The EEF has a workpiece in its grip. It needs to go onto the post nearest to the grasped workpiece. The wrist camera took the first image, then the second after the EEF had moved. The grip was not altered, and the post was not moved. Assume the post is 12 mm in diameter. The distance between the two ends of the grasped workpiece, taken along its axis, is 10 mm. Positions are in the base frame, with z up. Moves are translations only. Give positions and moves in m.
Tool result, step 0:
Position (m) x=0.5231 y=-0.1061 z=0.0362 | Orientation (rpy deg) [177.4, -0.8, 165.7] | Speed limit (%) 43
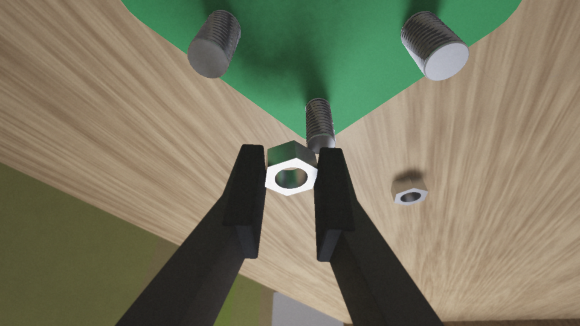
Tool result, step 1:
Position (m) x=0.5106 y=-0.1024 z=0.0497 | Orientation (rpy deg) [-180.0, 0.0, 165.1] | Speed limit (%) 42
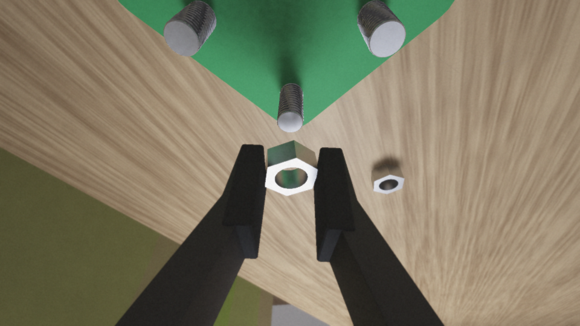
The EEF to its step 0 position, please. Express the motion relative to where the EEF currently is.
x=0.0125 y=-0.0037 z=-0.0135
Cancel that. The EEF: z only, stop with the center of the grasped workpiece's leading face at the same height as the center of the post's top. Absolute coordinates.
x=0.5106 y=-0.1024 z=0.0338
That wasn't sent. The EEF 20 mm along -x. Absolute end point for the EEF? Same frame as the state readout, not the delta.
x=0.4906 y=-0.1024 z=0.0497
